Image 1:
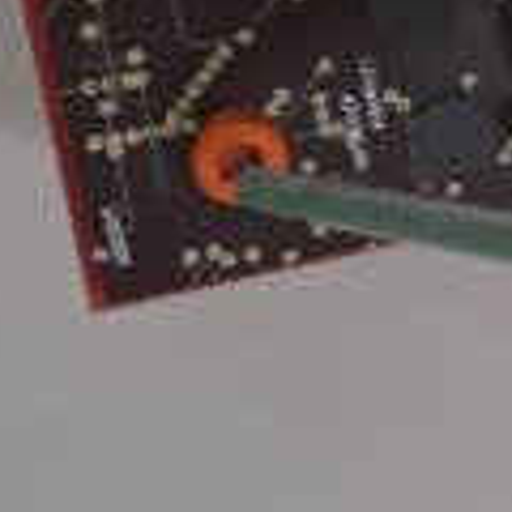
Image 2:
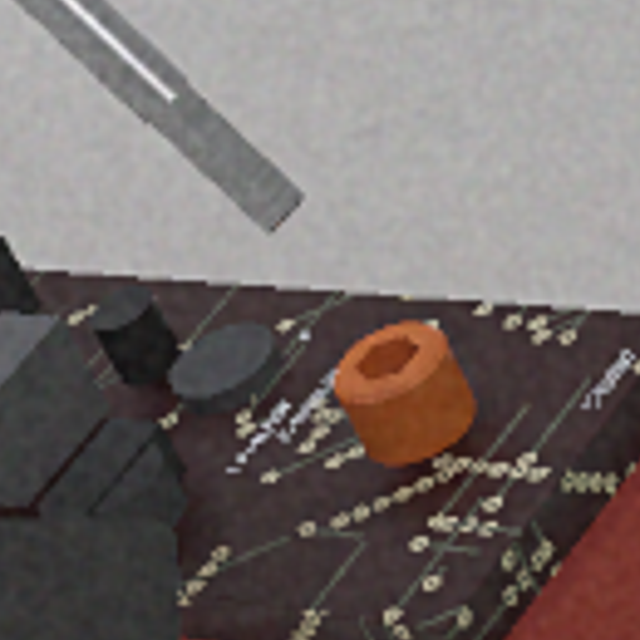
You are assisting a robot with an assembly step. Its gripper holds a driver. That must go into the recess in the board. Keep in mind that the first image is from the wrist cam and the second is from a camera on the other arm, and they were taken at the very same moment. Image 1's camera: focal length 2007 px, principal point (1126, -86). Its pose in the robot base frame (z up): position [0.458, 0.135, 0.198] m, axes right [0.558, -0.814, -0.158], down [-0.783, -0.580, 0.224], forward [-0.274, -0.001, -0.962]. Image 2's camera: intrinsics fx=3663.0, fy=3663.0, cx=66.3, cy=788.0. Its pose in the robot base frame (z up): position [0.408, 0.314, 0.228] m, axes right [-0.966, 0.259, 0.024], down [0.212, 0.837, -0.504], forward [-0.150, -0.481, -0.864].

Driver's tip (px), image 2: (287, 215)
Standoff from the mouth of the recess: 12.3 mm
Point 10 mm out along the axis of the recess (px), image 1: (241, 195)
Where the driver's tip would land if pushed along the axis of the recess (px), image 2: (364, 369)
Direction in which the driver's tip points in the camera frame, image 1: [-0.81, -0.03, 0.59]
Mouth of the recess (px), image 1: (240, 164)
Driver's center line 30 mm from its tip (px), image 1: (472, 230)
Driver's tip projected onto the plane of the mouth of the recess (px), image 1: (250, 148)
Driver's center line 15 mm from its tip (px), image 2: (107, 44)
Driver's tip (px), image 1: (251, 187)
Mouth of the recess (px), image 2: (387, 358)
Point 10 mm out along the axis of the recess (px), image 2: (325, 233)
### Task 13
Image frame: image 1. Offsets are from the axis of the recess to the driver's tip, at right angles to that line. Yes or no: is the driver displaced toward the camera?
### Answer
Yes
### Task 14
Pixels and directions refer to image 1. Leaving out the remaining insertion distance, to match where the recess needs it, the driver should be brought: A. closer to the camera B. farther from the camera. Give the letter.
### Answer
B
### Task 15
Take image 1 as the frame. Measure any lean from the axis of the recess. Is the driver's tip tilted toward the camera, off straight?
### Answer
No.
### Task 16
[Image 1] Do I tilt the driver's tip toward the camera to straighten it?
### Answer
Yes.
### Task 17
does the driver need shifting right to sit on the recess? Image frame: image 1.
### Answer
no
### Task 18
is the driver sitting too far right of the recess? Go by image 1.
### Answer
yes
